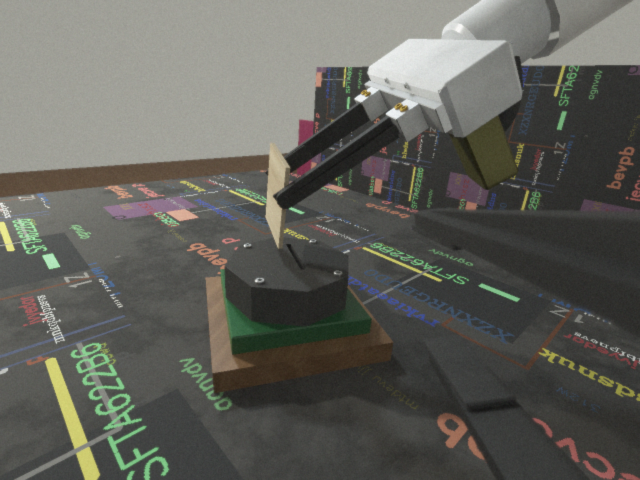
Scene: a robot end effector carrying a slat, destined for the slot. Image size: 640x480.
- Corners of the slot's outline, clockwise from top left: (285, 244), (290, 243), (306, 269), (300, 269)
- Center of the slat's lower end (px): (273, 232)
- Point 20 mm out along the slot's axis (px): (296, 232)
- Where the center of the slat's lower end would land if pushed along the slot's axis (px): (273, 248)
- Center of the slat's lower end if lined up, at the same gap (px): (296, 239)
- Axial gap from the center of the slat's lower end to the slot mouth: 14 mm
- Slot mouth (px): (295, 255)
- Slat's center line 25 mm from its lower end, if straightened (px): (273, 202)
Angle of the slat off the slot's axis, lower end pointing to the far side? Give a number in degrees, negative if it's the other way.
11.7
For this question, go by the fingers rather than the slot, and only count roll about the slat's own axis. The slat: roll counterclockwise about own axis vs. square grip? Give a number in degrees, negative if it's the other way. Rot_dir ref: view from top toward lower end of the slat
6.1
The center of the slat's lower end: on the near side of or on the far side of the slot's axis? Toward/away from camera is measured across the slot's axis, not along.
Far side
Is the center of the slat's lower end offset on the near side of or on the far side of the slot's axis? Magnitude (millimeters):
Far side, 14 mm
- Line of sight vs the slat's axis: 57.3°
